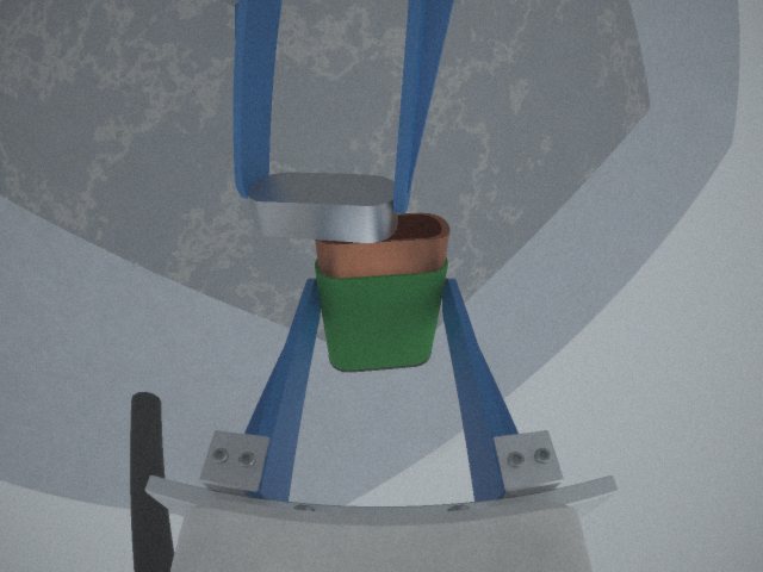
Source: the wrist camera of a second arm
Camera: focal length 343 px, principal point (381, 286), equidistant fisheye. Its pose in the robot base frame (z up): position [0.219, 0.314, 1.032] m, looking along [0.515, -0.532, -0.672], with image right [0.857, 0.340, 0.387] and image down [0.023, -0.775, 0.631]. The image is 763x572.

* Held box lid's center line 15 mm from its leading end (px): (321, 191)
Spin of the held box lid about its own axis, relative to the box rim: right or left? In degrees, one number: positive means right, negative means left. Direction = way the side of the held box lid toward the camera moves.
-13
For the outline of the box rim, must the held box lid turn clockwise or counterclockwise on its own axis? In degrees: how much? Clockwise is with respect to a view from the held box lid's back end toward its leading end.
Counterclockwise, 13°
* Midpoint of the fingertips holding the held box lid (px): (321, 202)
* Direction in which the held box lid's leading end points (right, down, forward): [-0.02, 0.72, 0.69]
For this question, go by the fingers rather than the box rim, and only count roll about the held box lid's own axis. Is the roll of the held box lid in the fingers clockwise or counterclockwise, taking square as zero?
Counterclockwise
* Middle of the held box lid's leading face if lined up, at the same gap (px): (382, 226)
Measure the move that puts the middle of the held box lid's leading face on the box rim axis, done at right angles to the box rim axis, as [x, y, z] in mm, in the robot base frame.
[20.4, 7.7, 12.6]
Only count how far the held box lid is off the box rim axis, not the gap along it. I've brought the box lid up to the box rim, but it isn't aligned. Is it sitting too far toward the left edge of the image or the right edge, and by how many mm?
The left edge, 25 mm
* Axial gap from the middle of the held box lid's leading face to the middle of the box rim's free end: 1 mm
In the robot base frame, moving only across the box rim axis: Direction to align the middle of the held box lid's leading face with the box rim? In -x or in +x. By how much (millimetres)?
+x, 20 mm
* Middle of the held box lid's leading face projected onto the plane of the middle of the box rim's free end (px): (324, 223)
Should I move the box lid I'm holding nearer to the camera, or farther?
I should move it nearer.
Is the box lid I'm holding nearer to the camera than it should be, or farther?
It's farther than it should be.
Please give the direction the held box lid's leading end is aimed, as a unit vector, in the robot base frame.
[0.36, -0.93, -0.02]
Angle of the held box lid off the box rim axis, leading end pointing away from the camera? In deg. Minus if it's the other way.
1
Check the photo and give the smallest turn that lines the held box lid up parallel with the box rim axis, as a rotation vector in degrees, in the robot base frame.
[-1, 0, 0]
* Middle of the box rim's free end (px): (382, 227)
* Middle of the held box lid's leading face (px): (324, 222)
